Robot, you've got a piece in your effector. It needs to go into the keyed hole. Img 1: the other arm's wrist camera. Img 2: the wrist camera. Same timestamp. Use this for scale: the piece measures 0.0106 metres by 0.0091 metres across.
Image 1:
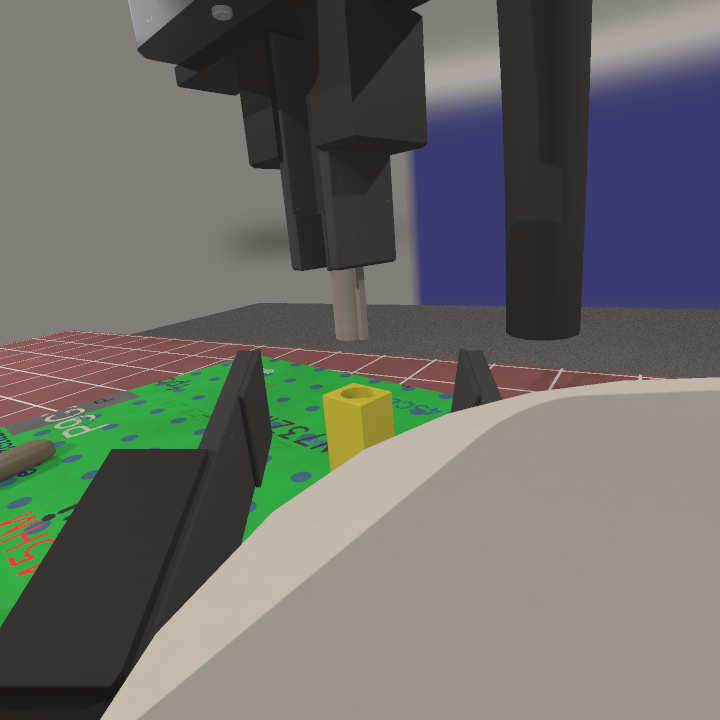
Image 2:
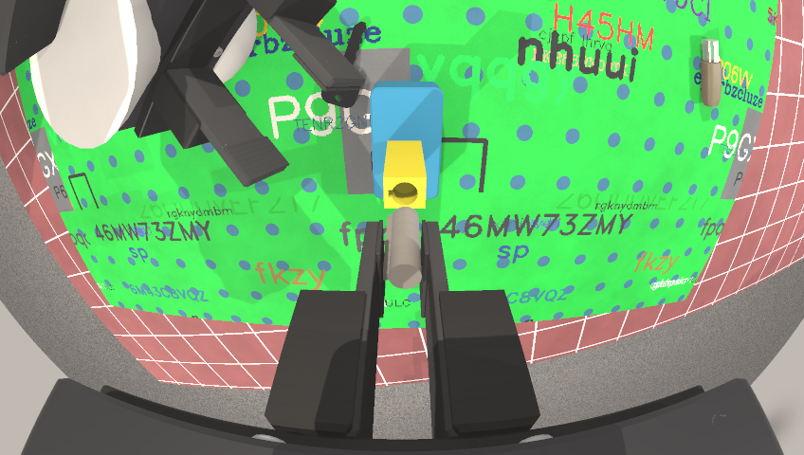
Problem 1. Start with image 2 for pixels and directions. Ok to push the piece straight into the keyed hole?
Yes. It's lined up and straight, so push it straight in.
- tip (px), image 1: (351, 337)
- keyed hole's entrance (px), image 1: (356, 392)
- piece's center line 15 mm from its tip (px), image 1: (347, 286)
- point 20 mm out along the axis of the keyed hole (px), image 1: (351, 329)
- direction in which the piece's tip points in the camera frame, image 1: [0.07, 0.96, 0.28]
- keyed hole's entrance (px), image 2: (404, 193)
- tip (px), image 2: (405, 217)
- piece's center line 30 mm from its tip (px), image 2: (405, 276)
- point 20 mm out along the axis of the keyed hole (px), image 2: (405, 221)
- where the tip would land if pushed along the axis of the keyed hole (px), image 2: (405, 193)
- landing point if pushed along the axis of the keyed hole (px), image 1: (356, 392)

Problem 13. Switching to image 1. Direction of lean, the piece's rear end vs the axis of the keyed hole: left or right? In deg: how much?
0°
